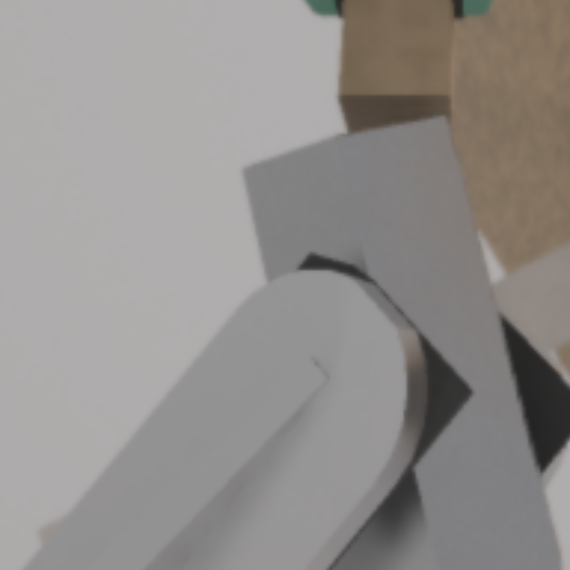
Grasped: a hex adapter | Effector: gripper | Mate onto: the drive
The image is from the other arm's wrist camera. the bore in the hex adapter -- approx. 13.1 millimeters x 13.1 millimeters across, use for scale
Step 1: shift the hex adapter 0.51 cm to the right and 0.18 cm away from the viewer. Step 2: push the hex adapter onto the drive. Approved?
Not yet. Swing the hex adapter's back end 16 degrees to the left and 13 degrees toward the viewer, pivoting on its leading end. Turn it 3 degrees clockwise, as seen from its back end. Then make that move, and push it straight on.
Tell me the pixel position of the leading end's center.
(350, 144)
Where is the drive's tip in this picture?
(397, 115)
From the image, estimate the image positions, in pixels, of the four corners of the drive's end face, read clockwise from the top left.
(336, 94), (450, 95), (454, 134), (348, 134)
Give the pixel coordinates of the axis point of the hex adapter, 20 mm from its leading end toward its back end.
(393, 322)
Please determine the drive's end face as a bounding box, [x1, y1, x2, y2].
[336, 94, 454, 134]
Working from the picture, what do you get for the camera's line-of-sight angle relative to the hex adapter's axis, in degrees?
84
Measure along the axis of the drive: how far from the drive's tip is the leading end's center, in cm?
0.44 cm
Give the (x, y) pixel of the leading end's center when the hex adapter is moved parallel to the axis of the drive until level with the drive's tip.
(352, 108)
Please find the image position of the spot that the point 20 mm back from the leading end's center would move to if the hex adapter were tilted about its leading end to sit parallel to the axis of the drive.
(340, 325)
